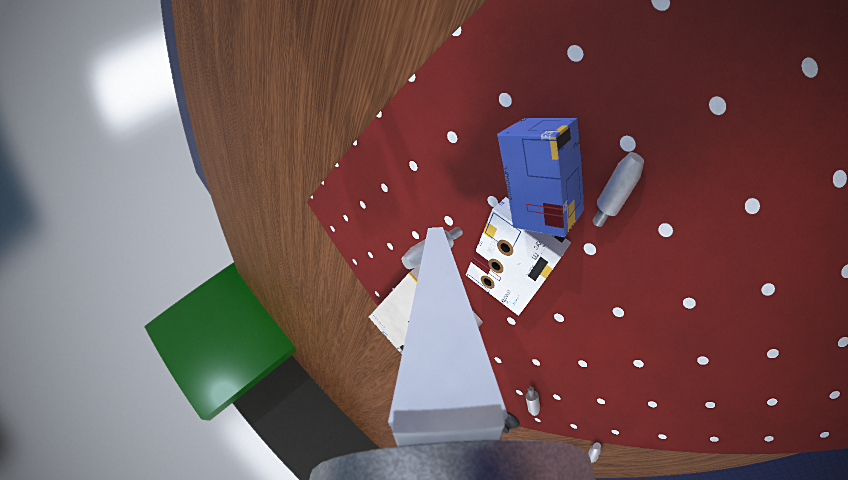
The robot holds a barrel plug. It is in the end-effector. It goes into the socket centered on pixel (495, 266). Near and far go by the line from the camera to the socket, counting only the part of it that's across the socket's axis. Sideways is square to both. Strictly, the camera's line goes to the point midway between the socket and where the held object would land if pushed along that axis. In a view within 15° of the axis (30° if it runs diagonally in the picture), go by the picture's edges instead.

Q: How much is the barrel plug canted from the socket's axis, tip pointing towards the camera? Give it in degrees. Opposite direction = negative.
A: 1
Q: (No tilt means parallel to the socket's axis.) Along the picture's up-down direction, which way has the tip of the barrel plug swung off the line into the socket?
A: Downward
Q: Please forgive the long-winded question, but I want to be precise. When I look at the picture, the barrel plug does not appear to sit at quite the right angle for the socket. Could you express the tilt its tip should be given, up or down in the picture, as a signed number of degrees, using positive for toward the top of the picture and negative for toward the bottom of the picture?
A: +7°
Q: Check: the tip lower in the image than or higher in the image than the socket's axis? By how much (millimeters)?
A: 29.2 mm higher
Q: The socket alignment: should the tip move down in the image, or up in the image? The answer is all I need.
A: down
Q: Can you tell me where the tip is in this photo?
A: (459, 230)
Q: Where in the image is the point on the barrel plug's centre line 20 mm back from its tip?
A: (434, 246)
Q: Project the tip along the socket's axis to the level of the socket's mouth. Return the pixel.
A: (466, 225)
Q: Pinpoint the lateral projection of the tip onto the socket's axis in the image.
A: (490, 272)
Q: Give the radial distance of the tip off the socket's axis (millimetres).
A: 29.8
